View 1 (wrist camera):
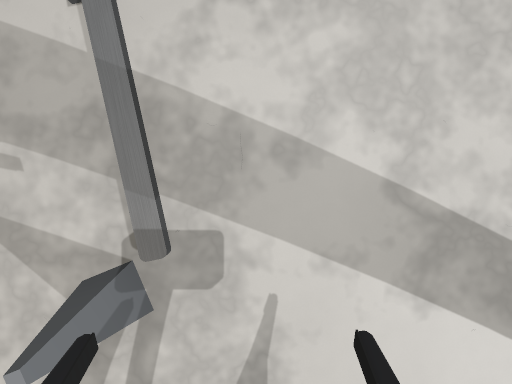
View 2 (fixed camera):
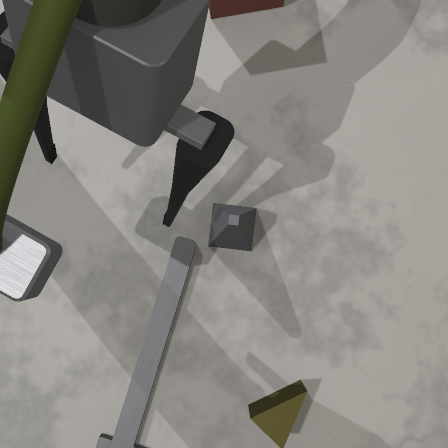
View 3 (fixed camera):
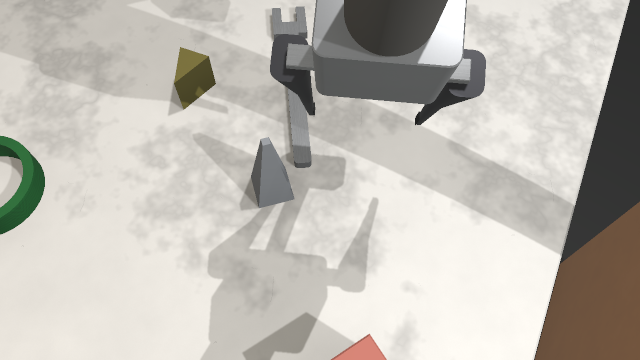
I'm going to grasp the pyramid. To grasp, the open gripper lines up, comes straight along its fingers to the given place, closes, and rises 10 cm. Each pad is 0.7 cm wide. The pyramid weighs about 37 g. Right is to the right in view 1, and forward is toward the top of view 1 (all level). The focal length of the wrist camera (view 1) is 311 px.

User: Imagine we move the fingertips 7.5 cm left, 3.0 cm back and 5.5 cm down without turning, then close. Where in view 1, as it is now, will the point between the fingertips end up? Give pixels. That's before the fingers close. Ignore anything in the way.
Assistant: [83, 342]

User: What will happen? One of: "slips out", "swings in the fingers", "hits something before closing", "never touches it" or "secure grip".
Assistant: secure grip

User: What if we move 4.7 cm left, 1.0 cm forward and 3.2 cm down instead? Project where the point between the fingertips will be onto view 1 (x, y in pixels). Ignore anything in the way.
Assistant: [118, 274]

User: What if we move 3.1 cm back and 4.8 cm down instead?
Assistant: [235, 352]
